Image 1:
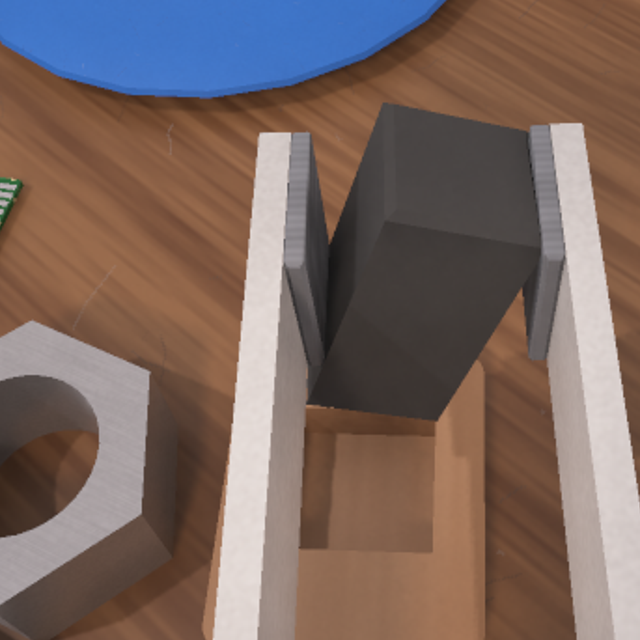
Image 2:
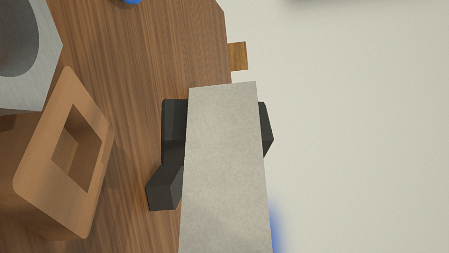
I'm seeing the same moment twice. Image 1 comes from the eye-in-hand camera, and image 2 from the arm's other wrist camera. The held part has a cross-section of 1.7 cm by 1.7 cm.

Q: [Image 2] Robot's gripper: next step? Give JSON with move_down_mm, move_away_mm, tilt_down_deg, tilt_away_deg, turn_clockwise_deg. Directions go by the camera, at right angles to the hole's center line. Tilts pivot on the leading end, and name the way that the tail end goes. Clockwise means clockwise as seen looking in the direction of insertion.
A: {"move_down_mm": 2.9, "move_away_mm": -5.7, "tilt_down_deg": -6, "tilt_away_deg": -19, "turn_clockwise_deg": 3}
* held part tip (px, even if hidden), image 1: [370, 359]
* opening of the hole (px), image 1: [360, 476]
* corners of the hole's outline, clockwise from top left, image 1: [295, 407], [436, 410], [432, 553], [279, 548]
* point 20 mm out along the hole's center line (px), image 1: [350, 421]
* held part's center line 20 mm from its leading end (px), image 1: [415, 268]
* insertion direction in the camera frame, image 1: [0.03, 0.57, 0.82]
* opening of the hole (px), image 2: [80, 149]
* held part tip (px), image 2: [161, 133]
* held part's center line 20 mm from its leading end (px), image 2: [217, 133]
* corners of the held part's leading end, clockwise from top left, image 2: [161, 102], [161, 139], [160, 162], [160, 127]
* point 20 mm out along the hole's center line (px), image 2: [136, 143]
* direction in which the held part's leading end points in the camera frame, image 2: [-0.98, -0.01, -0.21]
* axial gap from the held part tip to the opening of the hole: 2.70 cm
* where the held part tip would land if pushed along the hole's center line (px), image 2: [88, 140]
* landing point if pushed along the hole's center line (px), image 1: [381, 441]
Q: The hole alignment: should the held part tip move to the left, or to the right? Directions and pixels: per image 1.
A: left
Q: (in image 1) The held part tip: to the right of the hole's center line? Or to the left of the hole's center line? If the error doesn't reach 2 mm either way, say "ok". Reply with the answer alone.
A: right
